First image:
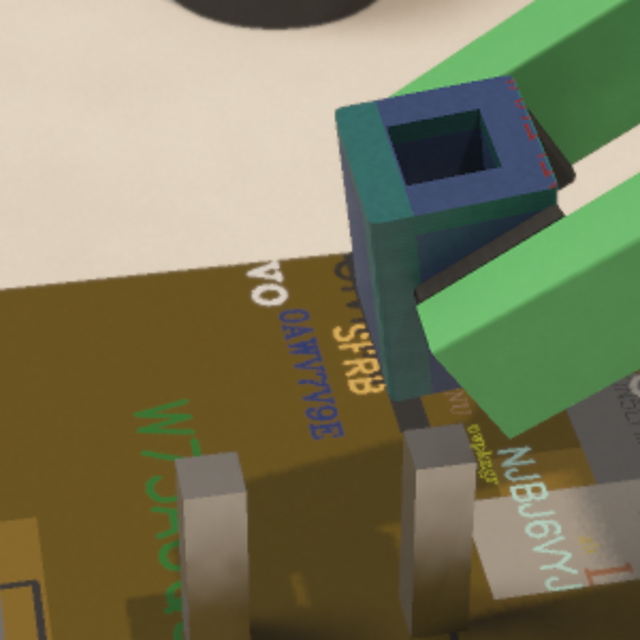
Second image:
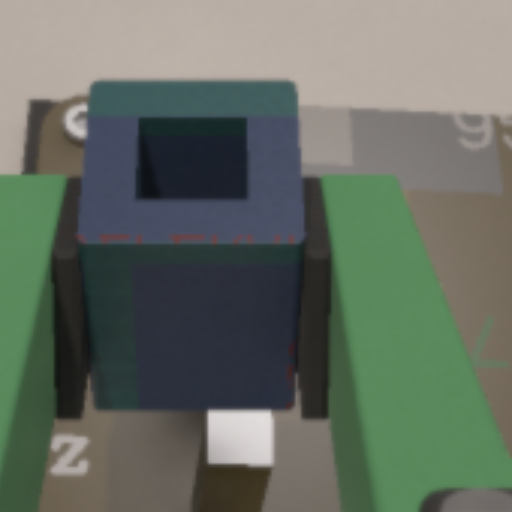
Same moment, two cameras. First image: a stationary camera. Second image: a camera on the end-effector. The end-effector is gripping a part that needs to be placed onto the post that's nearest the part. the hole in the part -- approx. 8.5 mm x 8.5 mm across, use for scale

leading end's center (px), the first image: (459, 325)
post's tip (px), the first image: (439, 446)
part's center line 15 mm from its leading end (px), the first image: (448, 205)
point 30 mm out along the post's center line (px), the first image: (449, 201)
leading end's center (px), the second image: (194, 328)
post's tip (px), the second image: (239, 433)
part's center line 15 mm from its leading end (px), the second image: (193, 215)
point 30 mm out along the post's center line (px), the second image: (273, 267)
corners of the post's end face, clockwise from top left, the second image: (207, 401), (271, 404), (272, 465), (207, 462)
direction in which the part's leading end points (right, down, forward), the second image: [0.00, 0.75, 0.66]
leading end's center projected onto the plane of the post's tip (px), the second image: (180, 431)
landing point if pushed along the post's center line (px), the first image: (452, 483)
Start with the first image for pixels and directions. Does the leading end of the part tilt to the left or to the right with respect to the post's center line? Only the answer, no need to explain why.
right
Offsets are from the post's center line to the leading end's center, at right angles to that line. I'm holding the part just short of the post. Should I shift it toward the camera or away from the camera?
I should shift it away from the camera.
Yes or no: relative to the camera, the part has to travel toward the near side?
No
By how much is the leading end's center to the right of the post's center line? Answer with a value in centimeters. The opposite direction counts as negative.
0.15
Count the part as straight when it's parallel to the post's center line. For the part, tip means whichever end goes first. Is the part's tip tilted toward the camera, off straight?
No.
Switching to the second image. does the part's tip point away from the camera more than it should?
no
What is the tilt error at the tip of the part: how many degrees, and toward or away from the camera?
6° toward the camera
